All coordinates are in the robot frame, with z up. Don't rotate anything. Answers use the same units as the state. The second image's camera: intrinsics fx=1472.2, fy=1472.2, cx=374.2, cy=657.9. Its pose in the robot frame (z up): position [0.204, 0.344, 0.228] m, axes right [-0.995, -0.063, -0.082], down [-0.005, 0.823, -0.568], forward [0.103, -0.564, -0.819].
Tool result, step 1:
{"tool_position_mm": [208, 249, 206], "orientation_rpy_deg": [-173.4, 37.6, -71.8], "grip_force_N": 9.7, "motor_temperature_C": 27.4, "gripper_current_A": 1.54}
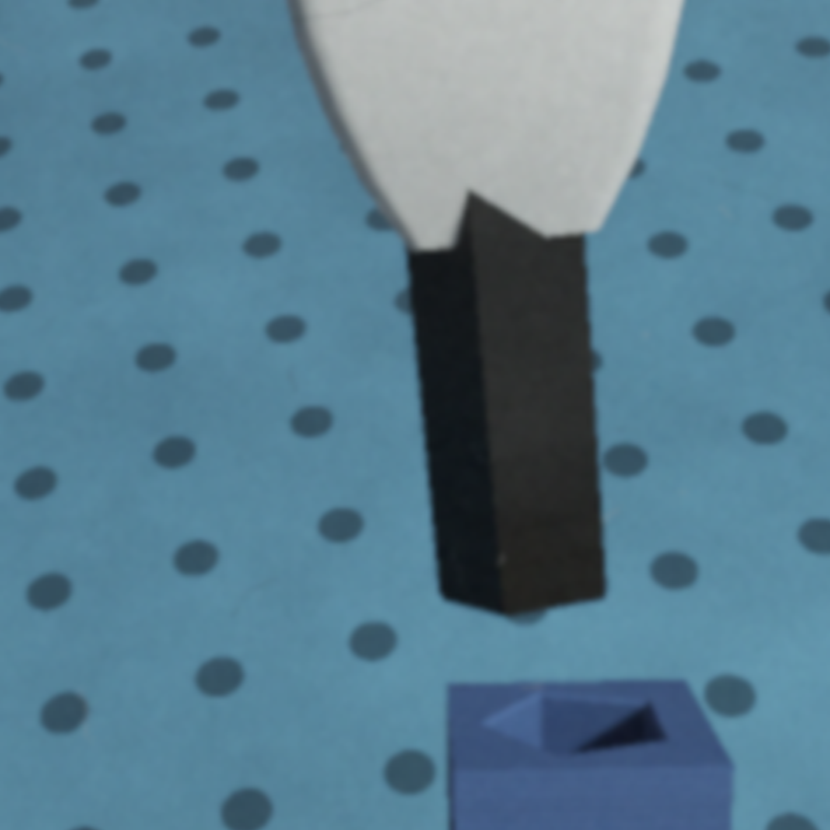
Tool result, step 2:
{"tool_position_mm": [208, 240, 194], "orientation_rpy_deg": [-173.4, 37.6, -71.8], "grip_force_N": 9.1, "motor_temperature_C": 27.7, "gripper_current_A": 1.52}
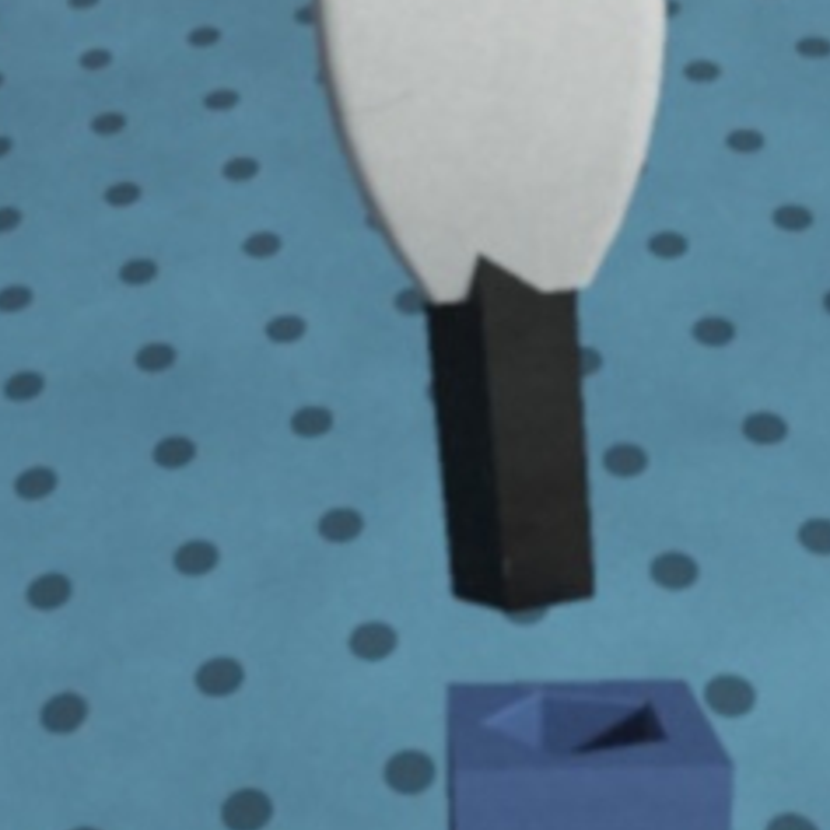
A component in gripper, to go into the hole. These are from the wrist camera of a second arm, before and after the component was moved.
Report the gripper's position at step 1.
[208, 249, 206]
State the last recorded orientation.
[-173.4, 37.6, -71.8]
